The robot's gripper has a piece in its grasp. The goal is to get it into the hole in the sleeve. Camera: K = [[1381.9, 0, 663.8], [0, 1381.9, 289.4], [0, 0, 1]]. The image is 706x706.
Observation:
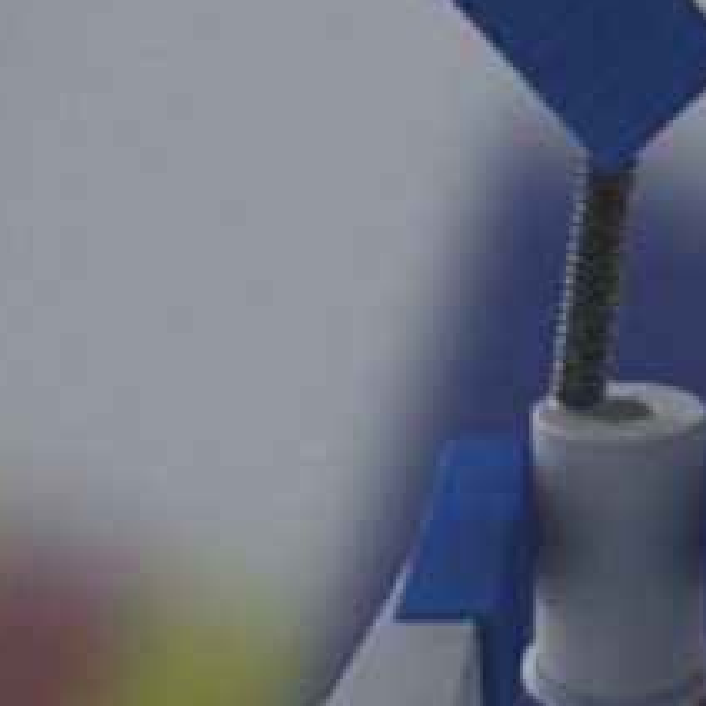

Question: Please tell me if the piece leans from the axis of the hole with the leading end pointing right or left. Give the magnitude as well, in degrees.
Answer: left, 8°
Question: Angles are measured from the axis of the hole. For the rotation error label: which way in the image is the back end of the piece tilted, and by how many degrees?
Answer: Right, 8°
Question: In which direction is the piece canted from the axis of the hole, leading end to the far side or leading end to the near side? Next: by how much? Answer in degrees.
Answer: far side, 3°
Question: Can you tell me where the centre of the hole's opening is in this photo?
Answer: (620, 408)
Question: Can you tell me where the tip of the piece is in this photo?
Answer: (577, 405)
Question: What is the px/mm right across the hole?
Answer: 9.6
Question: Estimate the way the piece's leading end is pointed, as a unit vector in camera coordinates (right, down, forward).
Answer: [-0.14, 0.95, 0.29]
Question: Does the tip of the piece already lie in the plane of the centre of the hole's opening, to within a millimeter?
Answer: yes
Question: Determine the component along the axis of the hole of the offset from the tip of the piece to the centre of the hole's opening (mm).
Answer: 0.5 mm
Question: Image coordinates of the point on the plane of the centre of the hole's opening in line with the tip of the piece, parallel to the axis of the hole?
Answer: (577, 410)
